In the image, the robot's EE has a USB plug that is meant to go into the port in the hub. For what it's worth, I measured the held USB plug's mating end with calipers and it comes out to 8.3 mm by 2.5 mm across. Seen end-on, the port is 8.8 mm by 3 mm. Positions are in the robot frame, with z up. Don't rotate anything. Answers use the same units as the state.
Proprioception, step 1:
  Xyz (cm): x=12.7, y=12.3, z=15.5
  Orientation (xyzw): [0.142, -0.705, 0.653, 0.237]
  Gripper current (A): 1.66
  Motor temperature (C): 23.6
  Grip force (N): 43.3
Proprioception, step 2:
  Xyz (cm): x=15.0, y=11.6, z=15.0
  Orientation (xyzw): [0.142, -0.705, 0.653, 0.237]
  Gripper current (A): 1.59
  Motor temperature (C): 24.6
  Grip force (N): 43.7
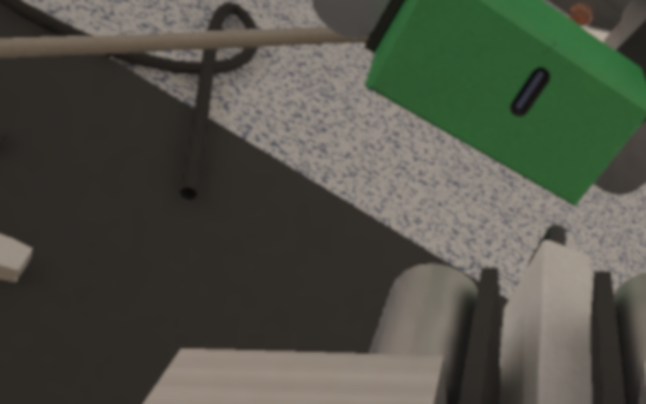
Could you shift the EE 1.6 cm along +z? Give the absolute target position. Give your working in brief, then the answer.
Now at x=15.0, y=11.6, z=15.0
Move by x=0.0, y=0.0, z=1.6
x: 15.0 + 0.0 = 15.0
y: 11.6 + 0.0 = 11.6
z: 15.0 + 1.6 = 16.6
Answer: x=15.0, y=11.6, z=16.6
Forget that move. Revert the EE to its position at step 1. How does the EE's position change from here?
x=-2.3, y=0.7, z=0.5
